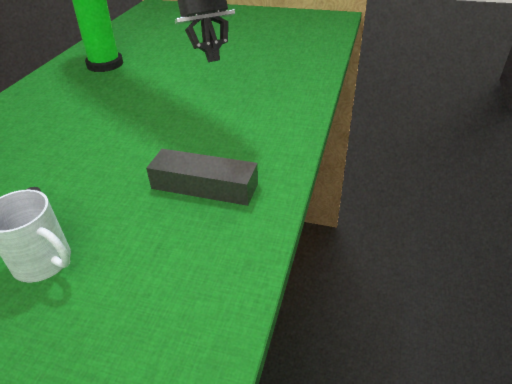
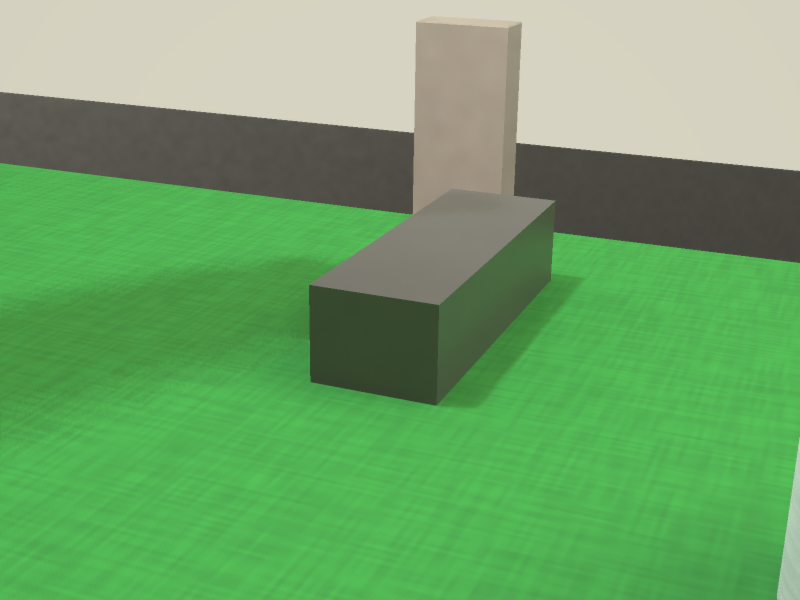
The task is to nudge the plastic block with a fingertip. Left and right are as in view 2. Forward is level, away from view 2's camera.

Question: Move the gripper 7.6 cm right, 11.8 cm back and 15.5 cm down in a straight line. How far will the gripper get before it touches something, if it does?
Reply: About 16.1 cm
